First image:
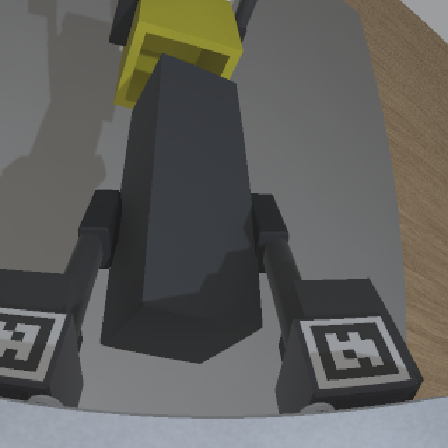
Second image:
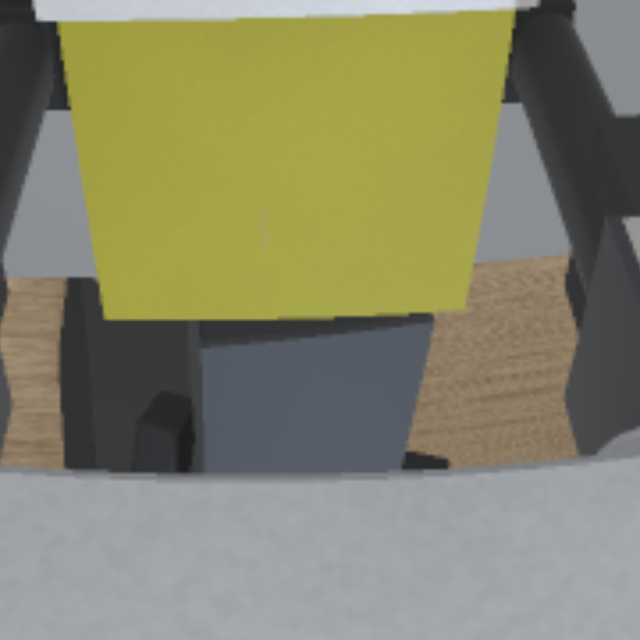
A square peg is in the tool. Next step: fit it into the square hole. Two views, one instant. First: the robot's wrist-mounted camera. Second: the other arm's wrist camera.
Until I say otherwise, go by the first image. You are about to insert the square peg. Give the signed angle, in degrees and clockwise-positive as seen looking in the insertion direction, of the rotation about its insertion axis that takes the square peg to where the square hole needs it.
-7°
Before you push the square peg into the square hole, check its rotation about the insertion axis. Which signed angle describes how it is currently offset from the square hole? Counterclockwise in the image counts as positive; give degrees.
-7°
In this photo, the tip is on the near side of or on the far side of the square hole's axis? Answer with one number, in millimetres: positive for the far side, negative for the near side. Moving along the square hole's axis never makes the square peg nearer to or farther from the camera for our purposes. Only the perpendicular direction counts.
0.7
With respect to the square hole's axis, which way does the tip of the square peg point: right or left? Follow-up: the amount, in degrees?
right, 1°
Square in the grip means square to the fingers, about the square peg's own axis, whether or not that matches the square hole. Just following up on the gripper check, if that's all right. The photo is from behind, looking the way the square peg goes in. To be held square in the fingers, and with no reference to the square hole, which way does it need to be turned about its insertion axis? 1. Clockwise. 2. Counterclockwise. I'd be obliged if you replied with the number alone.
2
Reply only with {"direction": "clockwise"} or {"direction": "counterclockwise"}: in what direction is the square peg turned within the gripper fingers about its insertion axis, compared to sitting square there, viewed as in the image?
{"direction": "clockwise"}
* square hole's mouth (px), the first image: [175, 78]
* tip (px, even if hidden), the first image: [182, 96]
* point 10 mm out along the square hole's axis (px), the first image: [175, 93]
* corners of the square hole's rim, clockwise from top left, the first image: [145, 32], [230, 56], [200, 118], [124, 99]
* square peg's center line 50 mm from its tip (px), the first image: [180, 201]
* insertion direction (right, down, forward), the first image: [0.04, -0.75, 0.67]
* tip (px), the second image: [301, 246]
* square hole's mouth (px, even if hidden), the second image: [280, 191]
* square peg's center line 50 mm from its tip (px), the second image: [287, 441]
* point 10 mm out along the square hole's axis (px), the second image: [280, 244]
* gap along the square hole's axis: 10.5 mm
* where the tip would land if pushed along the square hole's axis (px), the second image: [302, 192]
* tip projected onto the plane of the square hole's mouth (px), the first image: [182, 79]
